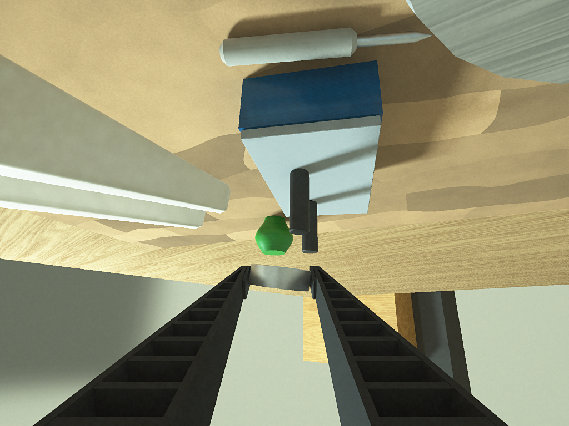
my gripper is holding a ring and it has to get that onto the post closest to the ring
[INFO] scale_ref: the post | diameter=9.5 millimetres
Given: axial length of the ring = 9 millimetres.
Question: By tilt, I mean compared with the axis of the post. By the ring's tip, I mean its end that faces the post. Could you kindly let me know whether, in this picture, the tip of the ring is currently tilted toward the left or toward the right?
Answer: The tip is tilted toward the right.
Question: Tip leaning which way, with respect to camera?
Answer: Toward the camera.
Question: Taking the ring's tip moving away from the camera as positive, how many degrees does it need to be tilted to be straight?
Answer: 8.6°
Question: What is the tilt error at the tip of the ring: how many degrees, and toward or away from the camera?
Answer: 8.6° toward the camera
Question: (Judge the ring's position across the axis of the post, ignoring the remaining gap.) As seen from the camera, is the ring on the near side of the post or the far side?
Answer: far
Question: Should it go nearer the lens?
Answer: Yes
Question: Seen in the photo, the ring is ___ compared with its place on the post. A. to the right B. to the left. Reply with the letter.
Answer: B
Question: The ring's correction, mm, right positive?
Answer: 8.2 mm
